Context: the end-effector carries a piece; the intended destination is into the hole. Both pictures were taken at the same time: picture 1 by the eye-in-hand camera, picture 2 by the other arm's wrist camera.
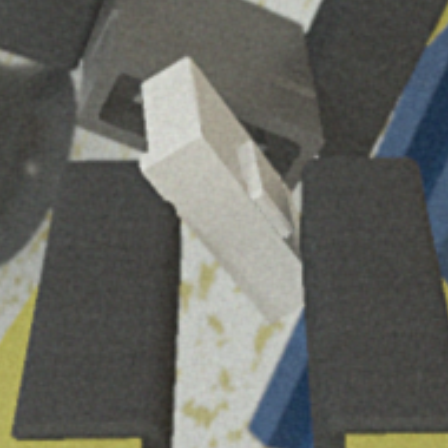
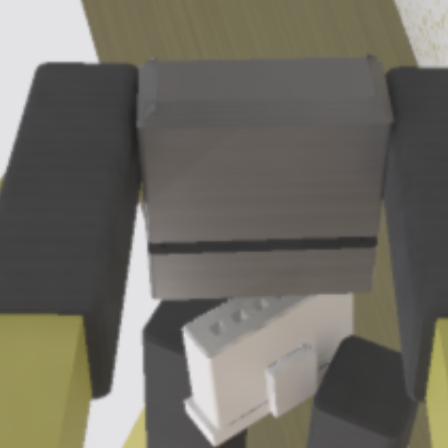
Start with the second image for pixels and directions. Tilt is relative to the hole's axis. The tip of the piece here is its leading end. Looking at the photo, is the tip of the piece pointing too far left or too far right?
It's pointing too far left.

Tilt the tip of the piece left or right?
Right

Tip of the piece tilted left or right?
Left

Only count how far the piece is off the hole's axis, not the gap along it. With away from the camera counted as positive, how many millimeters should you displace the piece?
1.7 mm

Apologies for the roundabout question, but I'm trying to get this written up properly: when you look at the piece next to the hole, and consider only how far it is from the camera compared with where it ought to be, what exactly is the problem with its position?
It's too close to the camera

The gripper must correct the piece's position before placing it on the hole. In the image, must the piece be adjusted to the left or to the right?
To the left

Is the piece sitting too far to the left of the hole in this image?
No

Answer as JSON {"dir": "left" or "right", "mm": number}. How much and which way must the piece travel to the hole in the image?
{"dir": "left", "mm": 1.0}
